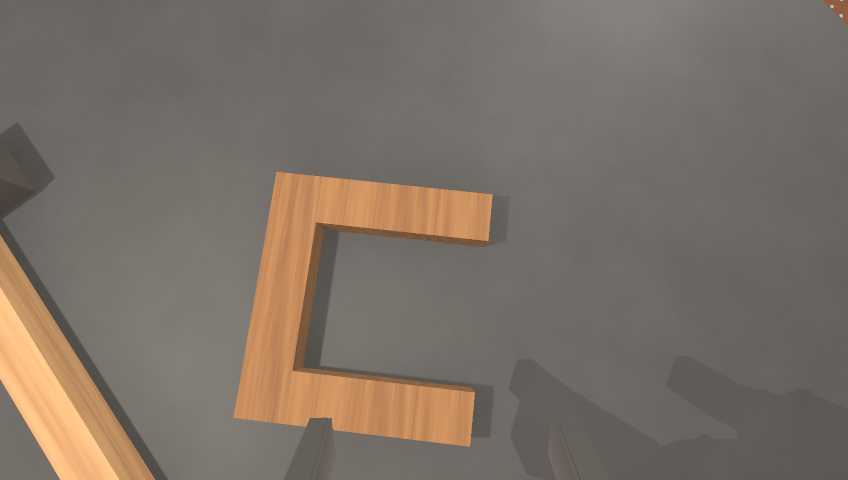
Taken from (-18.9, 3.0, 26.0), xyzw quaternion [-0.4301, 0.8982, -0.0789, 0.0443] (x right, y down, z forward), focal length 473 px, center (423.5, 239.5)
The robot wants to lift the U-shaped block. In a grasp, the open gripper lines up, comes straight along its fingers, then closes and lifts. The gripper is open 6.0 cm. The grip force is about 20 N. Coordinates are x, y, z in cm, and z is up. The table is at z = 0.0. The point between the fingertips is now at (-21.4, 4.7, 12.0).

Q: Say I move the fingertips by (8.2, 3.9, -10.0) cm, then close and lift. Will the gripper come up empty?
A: No
